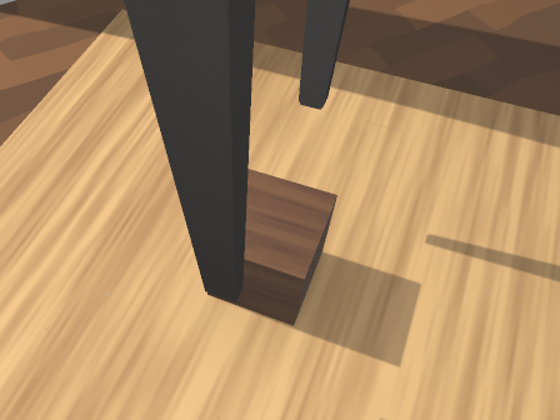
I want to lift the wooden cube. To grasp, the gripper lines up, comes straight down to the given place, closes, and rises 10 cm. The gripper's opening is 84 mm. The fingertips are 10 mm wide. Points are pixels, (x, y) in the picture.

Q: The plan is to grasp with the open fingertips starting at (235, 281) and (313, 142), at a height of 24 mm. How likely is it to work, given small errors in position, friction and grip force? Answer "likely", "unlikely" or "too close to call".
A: too close to call
